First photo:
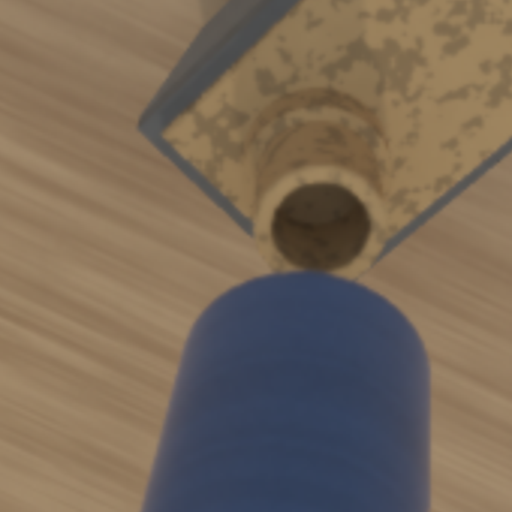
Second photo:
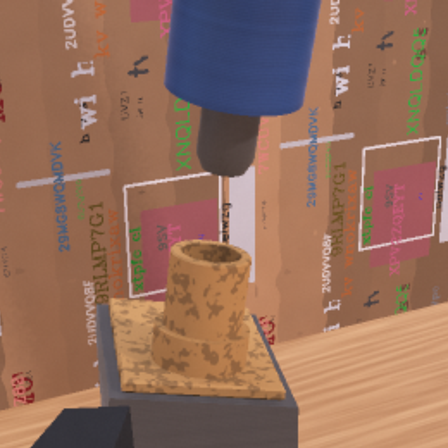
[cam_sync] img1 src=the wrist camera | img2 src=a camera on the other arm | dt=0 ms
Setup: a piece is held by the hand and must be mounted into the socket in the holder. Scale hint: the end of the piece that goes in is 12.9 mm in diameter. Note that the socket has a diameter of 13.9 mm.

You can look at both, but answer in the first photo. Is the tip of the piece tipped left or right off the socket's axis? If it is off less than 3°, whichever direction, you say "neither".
Right

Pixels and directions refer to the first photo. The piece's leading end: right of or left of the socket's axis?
Left

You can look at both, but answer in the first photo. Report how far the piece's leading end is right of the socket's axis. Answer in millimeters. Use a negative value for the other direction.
-1

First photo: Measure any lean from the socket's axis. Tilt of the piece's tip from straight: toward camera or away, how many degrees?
Toward, 4°

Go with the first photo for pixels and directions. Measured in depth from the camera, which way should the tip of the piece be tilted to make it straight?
Away from the camera
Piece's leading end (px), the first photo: (314, 302)
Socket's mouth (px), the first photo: (320, 228)
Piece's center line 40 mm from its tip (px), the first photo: (287, 503)
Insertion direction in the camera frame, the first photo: [0.05, -0.50, 0.86]
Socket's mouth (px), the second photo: (211, 252)
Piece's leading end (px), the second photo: (223, 168)
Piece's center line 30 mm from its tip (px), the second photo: (242, 28)
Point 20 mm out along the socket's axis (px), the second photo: (222, 165)
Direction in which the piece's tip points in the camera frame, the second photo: [-0.15, 0.81, 0.57]
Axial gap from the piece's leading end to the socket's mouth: 20 mm
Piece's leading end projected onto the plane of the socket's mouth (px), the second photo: (212, 254)
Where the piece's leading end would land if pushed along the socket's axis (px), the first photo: (311, 237)

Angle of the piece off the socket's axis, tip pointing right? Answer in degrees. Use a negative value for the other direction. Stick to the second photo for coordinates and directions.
-1
